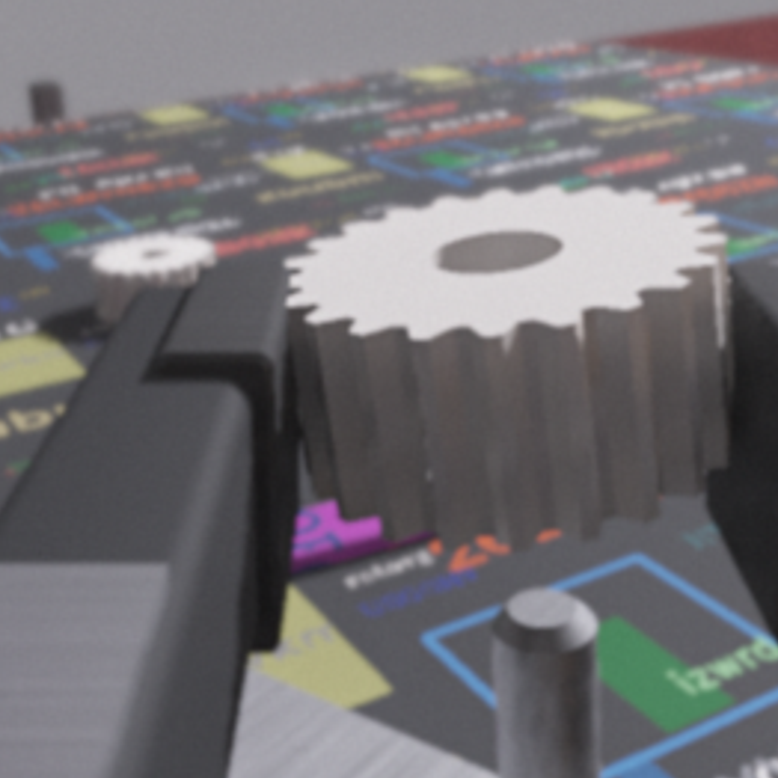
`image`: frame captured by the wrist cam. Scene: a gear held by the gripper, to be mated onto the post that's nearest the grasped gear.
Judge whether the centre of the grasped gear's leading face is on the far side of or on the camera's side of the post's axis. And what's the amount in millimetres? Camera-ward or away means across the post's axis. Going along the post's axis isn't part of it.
4.1 mm to the camera's side

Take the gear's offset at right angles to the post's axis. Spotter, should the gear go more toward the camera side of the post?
No

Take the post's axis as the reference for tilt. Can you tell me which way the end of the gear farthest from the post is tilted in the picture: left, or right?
Left

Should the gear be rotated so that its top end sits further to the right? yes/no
yes

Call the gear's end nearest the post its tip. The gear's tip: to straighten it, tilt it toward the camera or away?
Toward, by 1.5°.

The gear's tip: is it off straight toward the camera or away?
Away, by 1.5°.
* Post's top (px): (542, 607)
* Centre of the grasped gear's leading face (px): (518, 437)
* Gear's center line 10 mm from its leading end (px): (504, 320)
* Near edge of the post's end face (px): (543, 626)
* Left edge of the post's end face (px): (508, 608)
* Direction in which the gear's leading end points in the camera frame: [0.13, 0.95, 0.27]
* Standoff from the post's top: 17.6 mm
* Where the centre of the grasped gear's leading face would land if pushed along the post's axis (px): (526, 634)
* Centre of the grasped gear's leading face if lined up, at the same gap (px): (535, 416)
